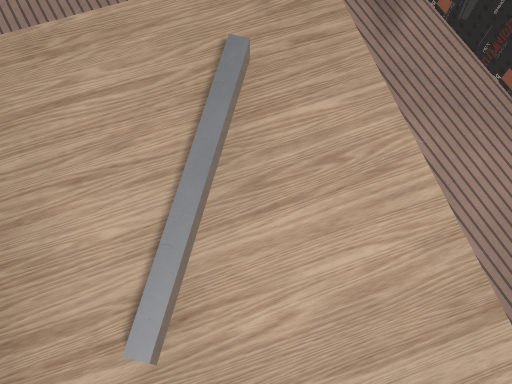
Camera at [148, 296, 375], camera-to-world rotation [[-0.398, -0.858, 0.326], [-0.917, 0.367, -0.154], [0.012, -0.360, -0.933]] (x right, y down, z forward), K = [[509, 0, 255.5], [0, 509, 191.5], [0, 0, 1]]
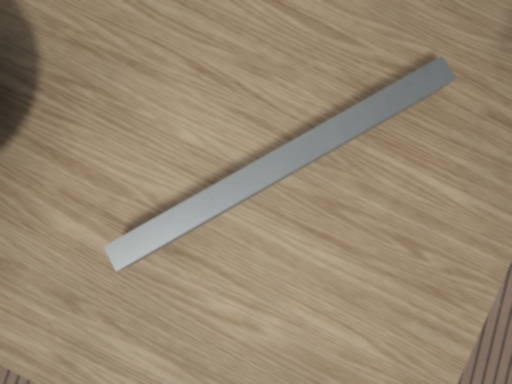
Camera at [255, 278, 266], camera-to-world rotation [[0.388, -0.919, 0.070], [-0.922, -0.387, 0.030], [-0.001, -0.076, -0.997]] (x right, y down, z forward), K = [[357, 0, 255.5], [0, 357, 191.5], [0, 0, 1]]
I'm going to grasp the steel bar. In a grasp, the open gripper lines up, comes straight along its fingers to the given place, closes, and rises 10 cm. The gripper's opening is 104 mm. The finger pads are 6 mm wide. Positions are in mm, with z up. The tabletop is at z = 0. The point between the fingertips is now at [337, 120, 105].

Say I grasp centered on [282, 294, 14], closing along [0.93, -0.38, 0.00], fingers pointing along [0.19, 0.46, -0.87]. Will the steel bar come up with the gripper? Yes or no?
No
